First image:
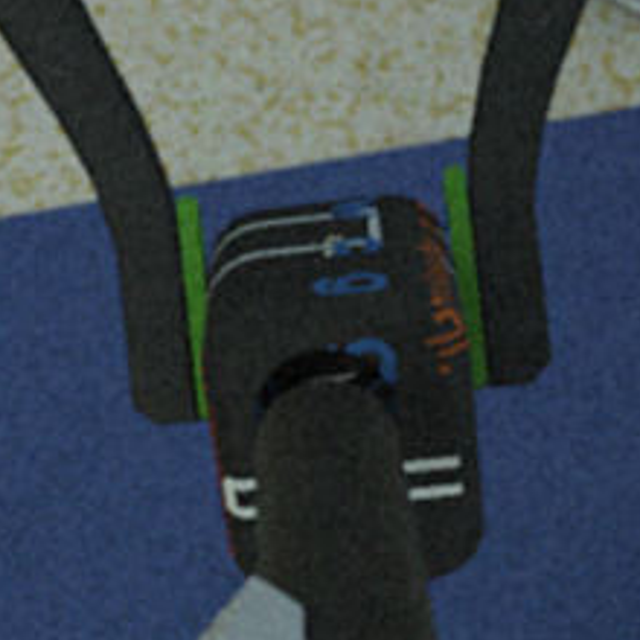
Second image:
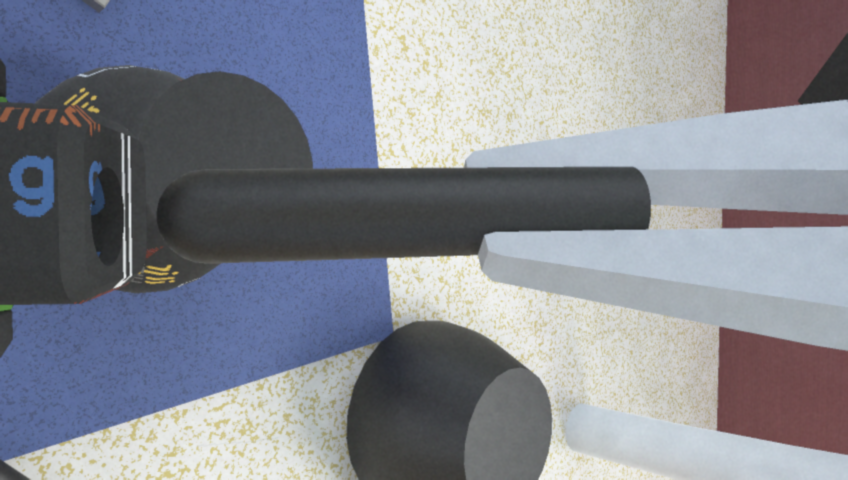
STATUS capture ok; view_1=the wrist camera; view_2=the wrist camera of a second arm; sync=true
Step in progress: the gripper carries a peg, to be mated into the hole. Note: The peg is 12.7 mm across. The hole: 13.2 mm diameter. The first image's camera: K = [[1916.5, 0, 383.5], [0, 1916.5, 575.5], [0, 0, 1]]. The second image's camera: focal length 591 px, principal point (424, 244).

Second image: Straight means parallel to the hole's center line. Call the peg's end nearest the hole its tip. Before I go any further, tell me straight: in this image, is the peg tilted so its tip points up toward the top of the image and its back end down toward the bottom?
No
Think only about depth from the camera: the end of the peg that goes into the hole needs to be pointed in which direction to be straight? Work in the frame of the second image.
Toward the camera
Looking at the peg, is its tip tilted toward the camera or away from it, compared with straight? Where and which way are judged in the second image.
away
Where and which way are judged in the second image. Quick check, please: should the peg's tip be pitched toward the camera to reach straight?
Yes
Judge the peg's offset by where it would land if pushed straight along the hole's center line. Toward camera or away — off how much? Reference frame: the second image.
2 mm toward the camera.
